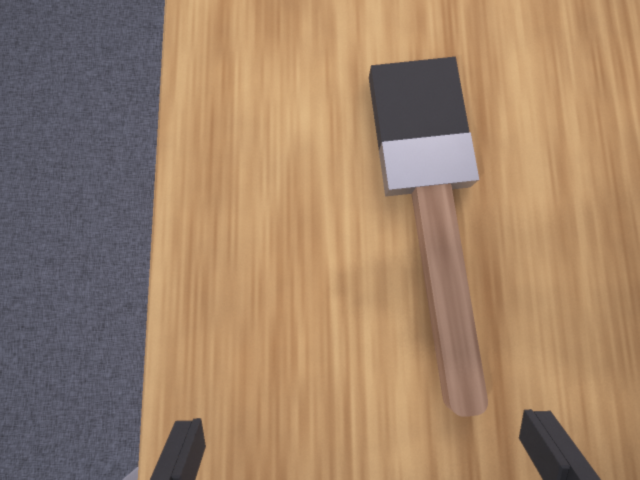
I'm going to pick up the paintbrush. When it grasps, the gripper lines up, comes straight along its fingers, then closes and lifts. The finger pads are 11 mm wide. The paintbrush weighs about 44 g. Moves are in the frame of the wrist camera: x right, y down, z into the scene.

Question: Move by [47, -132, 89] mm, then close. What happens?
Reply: The fingers miss it, and close on air.

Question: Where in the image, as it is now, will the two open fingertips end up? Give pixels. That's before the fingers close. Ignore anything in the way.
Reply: [345, 90] and [526, 85]

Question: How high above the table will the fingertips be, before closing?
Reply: 22 mm
